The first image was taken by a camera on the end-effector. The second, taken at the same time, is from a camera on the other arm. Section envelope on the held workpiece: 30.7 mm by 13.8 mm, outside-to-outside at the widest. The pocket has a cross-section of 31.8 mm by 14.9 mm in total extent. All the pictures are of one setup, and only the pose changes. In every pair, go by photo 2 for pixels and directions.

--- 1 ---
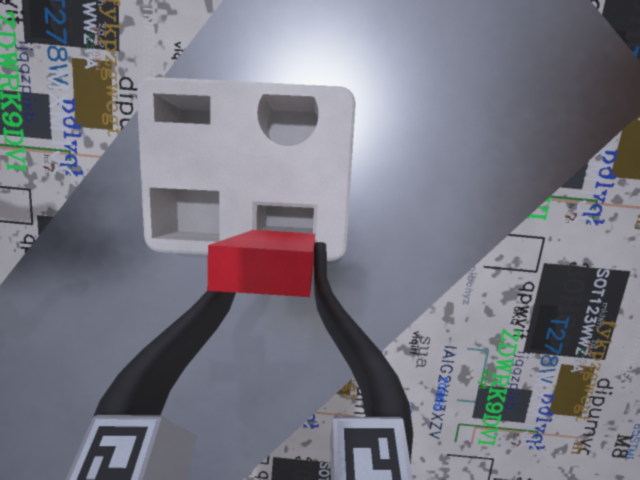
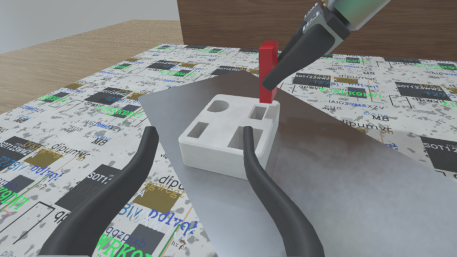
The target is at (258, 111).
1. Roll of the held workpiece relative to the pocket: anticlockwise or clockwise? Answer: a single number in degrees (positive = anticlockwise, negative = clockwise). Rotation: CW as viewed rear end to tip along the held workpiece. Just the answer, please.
-1
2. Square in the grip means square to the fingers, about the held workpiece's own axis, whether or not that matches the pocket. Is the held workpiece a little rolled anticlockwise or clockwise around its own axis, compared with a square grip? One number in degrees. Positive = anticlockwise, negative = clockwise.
-4
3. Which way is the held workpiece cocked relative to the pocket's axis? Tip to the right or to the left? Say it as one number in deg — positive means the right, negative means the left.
3
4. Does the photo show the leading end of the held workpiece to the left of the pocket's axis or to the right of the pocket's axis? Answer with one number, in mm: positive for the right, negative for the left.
10.8
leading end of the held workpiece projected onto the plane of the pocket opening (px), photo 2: (267, 111)

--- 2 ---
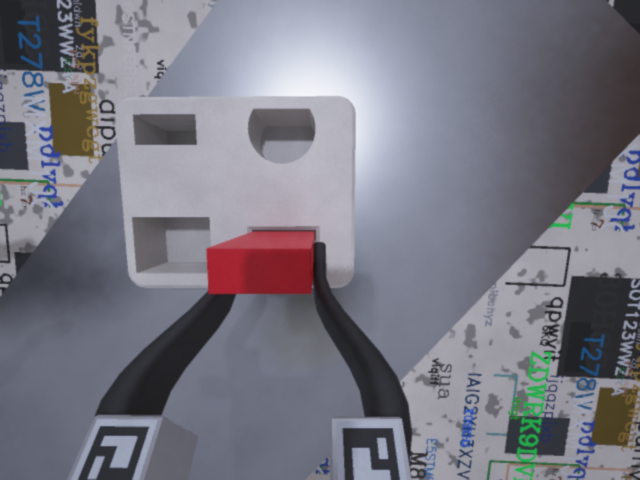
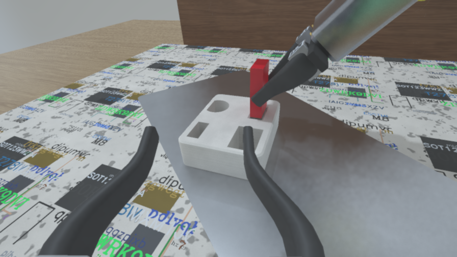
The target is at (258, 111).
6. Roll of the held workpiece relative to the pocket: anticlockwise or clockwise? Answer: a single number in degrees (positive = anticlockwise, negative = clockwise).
0
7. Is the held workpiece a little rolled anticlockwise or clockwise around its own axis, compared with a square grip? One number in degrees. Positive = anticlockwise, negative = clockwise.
0
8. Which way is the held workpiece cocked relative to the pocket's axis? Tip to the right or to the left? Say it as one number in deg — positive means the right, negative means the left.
0
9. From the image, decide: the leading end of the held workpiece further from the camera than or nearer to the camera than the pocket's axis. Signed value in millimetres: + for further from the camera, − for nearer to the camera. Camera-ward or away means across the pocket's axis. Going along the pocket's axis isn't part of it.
0.0
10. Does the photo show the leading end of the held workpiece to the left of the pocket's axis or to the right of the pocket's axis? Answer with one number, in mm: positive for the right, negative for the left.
0.0
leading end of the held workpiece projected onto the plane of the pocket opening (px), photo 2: (258, 111)

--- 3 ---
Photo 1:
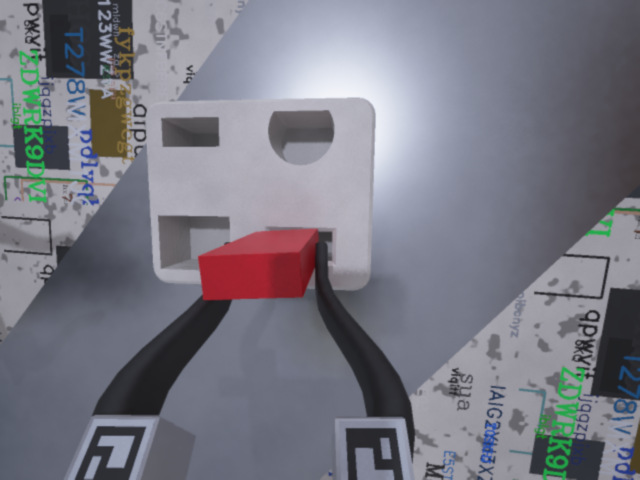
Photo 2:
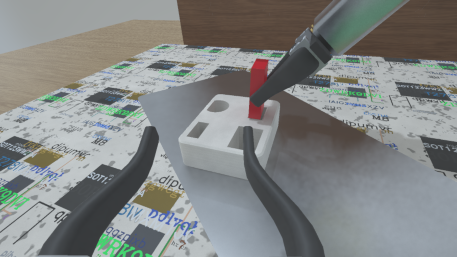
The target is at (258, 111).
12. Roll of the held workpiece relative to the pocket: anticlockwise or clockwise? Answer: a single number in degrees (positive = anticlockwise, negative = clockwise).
4
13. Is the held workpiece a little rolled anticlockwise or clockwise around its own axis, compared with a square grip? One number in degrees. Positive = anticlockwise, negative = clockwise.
3
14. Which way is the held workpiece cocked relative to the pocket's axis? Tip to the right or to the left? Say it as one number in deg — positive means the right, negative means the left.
-3
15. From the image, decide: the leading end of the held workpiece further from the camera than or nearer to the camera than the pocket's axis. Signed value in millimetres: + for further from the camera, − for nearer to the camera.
-5.4
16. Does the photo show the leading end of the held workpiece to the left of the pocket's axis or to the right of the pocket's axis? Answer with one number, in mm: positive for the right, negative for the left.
-2.6
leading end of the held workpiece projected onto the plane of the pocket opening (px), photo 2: (256, 113)

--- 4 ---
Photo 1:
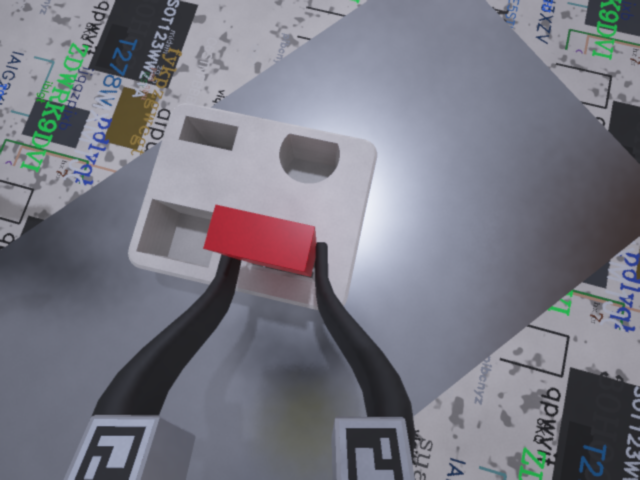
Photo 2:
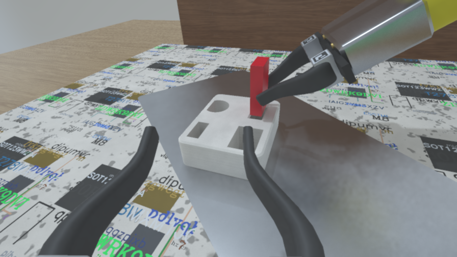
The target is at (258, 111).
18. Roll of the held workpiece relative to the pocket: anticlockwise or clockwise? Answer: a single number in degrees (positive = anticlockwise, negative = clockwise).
0
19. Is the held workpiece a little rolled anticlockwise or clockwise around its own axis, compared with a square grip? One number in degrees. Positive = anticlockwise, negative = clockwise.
-13
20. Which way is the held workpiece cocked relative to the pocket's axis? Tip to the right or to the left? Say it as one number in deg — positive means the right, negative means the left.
0
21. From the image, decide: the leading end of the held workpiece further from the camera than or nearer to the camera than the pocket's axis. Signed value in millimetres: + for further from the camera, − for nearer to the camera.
0.0
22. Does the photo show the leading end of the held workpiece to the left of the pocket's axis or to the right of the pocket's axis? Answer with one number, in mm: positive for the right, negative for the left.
0.1
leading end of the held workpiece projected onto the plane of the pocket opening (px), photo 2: (258, 111)

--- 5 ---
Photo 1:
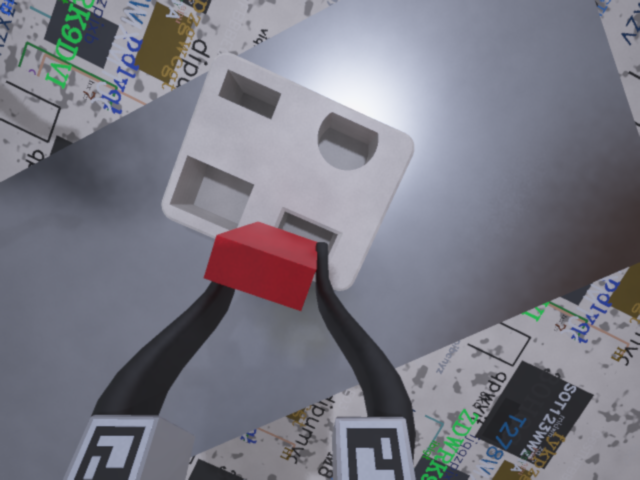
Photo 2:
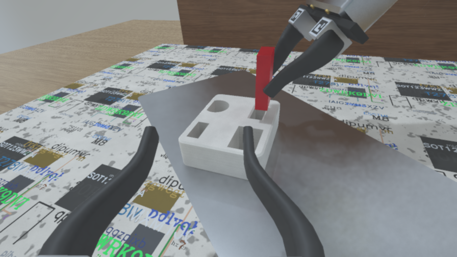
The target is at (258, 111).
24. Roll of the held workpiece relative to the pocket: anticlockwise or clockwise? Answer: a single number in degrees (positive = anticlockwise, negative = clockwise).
4
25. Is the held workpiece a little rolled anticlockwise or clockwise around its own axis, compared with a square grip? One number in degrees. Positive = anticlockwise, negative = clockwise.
-20
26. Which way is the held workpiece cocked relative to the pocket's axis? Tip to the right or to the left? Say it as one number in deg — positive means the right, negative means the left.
-1
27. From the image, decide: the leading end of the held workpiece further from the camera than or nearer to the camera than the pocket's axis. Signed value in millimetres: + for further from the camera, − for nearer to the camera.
-9.6
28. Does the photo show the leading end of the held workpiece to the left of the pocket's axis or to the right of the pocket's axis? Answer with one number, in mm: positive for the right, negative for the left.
4.9
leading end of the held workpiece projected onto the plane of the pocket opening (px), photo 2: (262, 115)

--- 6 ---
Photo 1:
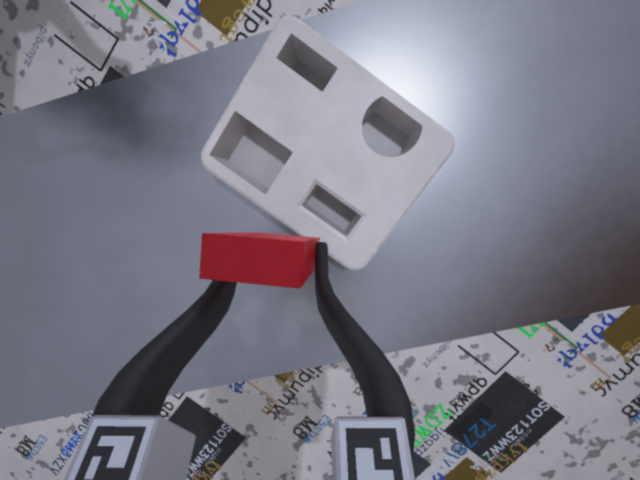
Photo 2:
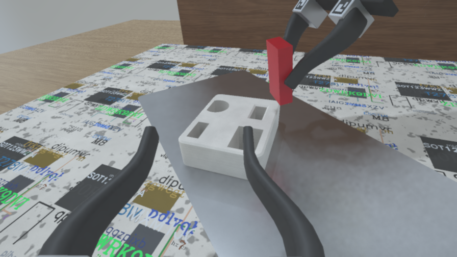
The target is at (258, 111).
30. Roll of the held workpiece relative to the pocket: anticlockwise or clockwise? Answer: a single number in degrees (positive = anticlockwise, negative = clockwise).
31
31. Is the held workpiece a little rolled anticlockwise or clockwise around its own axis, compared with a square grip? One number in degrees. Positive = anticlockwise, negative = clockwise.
-5
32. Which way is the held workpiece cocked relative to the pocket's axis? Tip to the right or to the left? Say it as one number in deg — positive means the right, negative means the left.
6
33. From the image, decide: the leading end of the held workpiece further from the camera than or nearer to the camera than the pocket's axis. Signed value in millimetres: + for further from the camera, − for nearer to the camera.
-11.9
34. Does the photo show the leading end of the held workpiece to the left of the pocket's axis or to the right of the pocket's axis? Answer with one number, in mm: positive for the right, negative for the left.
24.2
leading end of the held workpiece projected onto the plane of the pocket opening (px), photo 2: (278, 117)
